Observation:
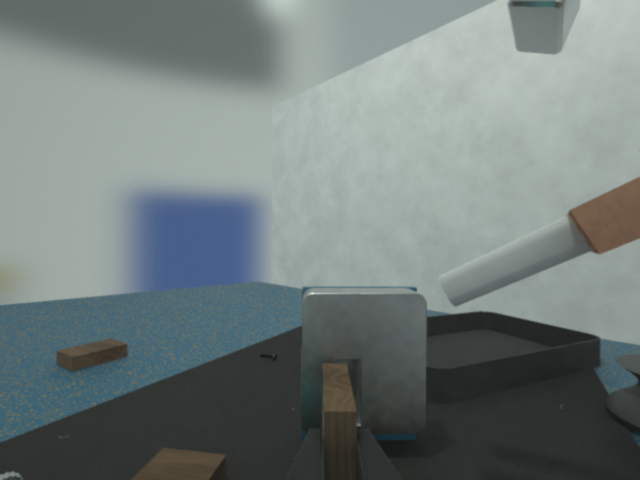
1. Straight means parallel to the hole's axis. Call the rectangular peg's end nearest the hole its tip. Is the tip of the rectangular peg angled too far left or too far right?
Too far right

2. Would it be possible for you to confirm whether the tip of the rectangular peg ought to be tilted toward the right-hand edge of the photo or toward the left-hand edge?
It ought to be tilted toward the left-hand edge.

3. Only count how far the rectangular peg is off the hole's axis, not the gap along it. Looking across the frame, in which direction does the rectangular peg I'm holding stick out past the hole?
To the left.

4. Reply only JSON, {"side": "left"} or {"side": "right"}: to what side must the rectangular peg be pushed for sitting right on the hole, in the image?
{"side": "right"}

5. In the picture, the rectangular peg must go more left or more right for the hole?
More right
